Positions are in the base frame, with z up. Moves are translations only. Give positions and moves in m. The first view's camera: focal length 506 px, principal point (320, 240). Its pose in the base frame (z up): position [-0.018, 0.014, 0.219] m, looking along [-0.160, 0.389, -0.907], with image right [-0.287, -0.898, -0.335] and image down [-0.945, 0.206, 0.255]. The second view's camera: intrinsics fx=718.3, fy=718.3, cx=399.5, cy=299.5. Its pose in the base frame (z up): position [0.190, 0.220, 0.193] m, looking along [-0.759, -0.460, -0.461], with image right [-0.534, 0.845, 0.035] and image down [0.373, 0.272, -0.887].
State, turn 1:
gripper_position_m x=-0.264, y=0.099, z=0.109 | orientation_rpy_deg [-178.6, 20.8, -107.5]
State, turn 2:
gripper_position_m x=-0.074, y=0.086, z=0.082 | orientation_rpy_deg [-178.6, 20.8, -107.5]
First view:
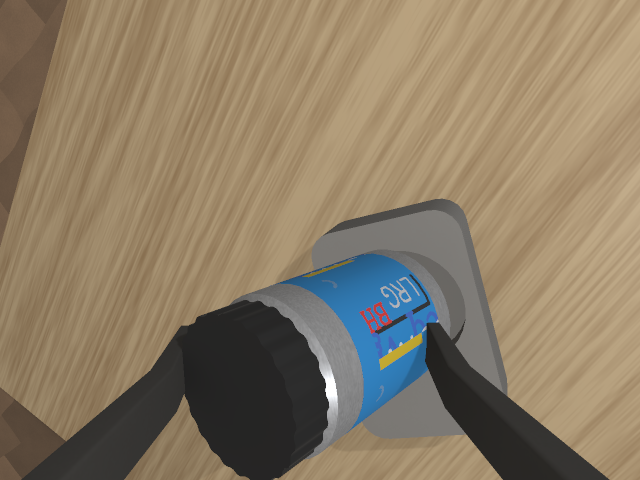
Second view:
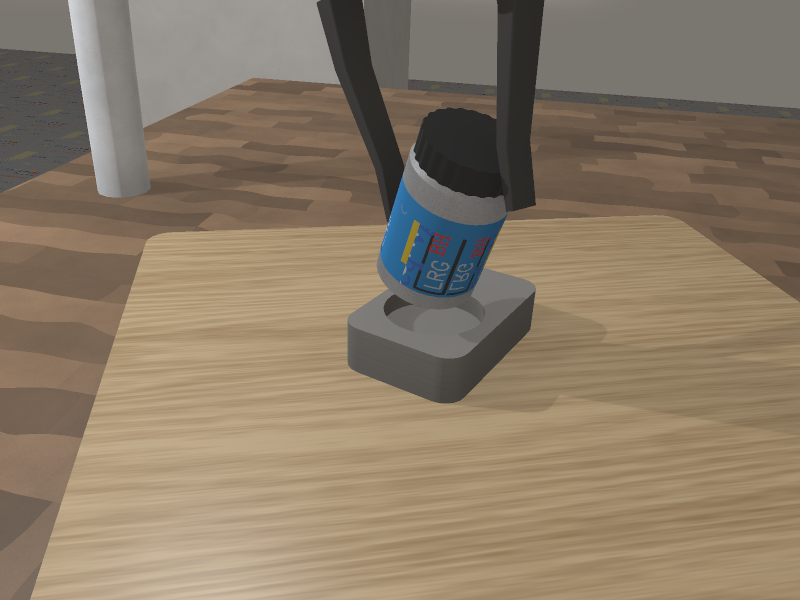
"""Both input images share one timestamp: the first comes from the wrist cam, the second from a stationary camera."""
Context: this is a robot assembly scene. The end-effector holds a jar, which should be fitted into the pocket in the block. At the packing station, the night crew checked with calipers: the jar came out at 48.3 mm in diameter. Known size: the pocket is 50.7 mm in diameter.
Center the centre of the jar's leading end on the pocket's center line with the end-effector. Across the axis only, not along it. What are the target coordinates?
x=-0.081, y=0.088, z=0.082

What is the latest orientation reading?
[-178.6, 20.8, -107.5]
